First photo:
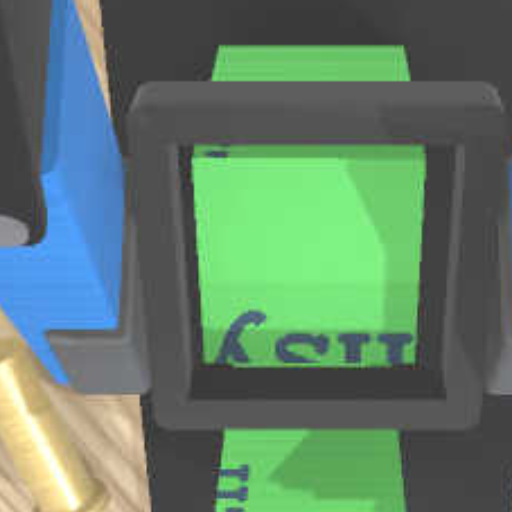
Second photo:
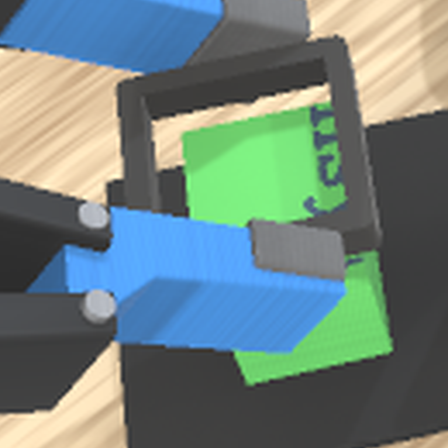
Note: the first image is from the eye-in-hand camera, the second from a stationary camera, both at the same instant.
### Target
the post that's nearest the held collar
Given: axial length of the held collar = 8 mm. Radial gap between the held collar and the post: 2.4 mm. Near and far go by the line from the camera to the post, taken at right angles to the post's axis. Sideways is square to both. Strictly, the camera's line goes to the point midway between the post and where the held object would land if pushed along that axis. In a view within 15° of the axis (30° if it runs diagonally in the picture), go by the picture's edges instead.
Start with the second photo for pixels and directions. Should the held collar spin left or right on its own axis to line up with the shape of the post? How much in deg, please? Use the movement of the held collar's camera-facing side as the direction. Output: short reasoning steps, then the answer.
Across its leading end, its midline runs from (134, 202) to (367, 152)
Matched to the post, that would run from (134, 202) to (367, 152)
So it's rolled about 0°
Answer: 0 degrees

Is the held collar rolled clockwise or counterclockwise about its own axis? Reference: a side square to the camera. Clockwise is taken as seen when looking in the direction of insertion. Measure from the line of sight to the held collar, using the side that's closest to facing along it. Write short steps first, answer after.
Across its leading end, its midline runs from (134, 202) to (367, 152)
Square to the camera, that would run from (138, 219) to (362, 135)
So it's rolled about 11° clockwise
Answer: Clockwise

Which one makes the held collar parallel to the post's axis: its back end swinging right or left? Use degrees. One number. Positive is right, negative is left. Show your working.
Leading end at (252, 176)
10 mm back along its center line: (240, 144)
If it were straight, that would be at (239, 144)
The difference has a component of 0.2 px right
At about 6.37 px/mm, that's 0.2 / 6.37 = 0.0 mm
Its back end leans asin(0.0 / 10) = 0° that way
Answer: 0

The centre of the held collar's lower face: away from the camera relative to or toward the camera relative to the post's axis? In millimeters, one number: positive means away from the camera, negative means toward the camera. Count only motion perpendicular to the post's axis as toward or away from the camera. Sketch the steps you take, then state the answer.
The second photo: leading end at (252, 176), post at (265, 179)
The first photo: leading end at (317, 250), post at (309, 266)
Let g be the gap along the axis, d the offset away from the second photo's camera, and s the offset to the right in the second photo
s ≈ -1.9 mm
In the second photo it looks 1.2 mm out along the axis: 0.55 g + 0.83 d = 1.2
In the first photo it looks 0.9 mm across the axis (right is positive): 0.98 d + 0.21 s = 0.9
Solving: g = 0.2 mm, d = 1.3 mm
Answer: 1.3
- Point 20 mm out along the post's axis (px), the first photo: (307, 350)
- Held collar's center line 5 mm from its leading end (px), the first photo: (317, 269)
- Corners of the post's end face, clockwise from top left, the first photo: (191, 158), (425, 158), (414, 363), (204, 363)
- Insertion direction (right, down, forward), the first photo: [0.00, -0.59, 0.81]
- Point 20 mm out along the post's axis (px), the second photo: (241, 114)
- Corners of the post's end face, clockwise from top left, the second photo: (180, 132), (333, 100), (352, 227), (194, 262)
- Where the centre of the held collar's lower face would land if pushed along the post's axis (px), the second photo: (252, 177)
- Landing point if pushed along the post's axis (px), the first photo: (317, 249)
